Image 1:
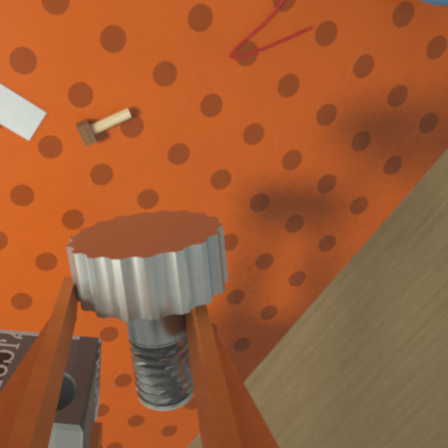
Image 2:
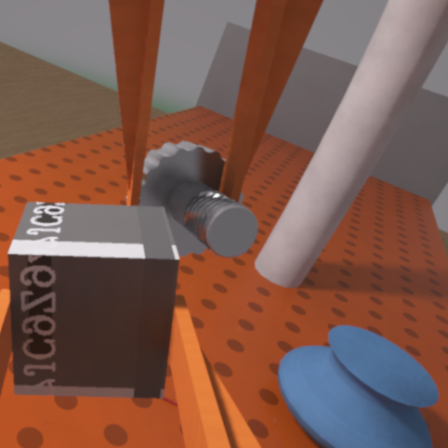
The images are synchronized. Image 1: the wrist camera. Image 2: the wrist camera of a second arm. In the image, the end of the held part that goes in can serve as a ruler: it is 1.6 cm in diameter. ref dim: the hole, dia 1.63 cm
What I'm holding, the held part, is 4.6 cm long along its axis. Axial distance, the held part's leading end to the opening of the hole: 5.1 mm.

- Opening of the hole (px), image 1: [47, 390]
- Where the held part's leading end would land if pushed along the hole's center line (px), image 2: [238, 240]
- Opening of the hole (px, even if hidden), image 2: [115, 244]
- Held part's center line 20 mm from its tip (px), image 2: [204, 212]
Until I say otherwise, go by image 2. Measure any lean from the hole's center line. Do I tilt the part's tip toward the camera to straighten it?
No.
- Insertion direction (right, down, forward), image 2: [0.01, 0.40, -0.91]
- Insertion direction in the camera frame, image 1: [-0.06, 0.93, 0.36]
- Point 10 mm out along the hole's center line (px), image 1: [47, 361]
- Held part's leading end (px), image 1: [165, 392]
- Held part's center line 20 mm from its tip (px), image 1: [156, 325]
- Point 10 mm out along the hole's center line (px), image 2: [114, 228]
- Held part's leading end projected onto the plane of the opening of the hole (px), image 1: [164, 406]
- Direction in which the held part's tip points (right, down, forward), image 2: [0.21, 0.28, -0.94]
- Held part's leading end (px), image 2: [233, 232]
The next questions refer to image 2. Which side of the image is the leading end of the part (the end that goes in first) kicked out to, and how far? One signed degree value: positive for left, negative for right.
-13°
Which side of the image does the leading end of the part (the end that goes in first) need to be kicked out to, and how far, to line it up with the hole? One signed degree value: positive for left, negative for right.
13°
